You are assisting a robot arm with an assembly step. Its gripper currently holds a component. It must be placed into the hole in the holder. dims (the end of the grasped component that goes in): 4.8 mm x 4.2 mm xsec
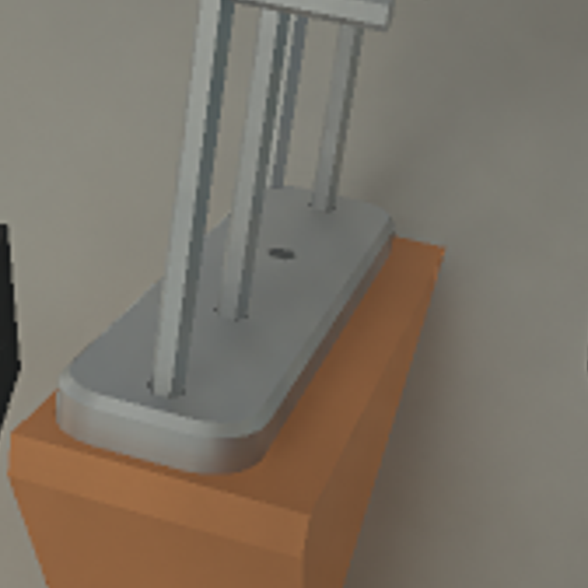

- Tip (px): [270, 185]
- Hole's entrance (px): [282, 253]
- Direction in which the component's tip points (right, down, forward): [-0.14, 0.93, 0.34]
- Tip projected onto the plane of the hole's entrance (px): [261, 248]
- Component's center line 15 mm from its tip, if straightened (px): [283, 101]
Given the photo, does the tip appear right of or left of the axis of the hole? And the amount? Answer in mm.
4 mm left
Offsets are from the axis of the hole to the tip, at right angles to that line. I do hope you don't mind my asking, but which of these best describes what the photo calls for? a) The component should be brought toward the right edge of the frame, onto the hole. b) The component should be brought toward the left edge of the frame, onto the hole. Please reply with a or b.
a
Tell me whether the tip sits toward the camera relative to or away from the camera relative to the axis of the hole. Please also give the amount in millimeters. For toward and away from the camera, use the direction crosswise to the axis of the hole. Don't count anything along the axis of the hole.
1 mm away
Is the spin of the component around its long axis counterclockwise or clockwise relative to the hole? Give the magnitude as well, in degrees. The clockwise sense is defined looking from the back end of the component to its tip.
Hard to tell from this view: probably between 35° clockwise and 24° counterclockwise. I'd look again from closer, or from another side.
